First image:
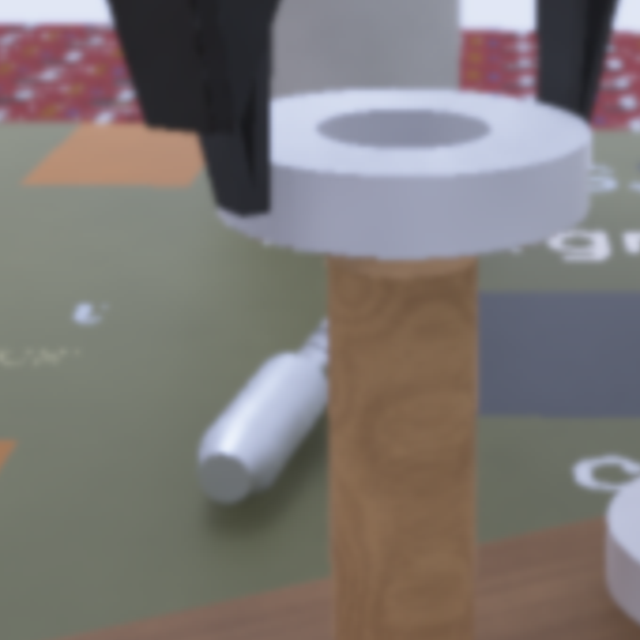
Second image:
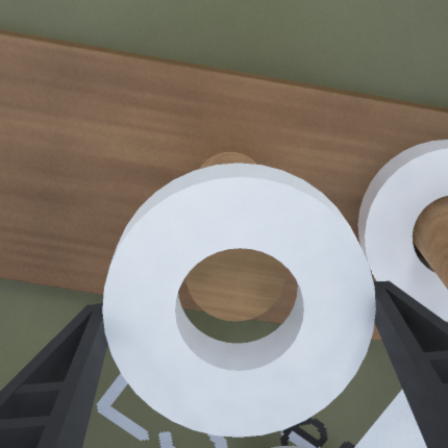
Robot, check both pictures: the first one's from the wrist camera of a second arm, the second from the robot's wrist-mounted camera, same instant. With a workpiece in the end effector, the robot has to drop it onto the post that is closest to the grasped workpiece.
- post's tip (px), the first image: [403, 254]
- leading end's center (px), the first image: [403, 204]
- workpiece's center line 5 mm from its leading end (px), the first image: [404, 159]
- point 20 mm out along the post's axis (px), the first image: [402, 73]
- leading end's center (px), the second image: [237, 286]
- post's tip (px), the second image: [235, 273]
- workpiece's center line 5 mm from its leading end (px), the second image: [238, 300]
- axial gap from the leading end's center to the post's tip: 5.6 mm
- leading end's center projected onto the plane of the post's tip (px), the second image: [236, 272]
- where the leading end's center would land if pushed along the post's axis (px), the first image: [403, 253]

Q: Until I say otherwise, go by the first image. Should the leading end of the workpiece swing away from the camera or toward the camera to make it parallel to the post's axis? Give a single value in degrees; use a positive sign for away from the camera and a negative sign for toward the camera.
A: 0

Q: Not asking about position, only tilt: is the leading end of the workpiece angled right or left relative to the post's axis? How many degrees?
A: 0°
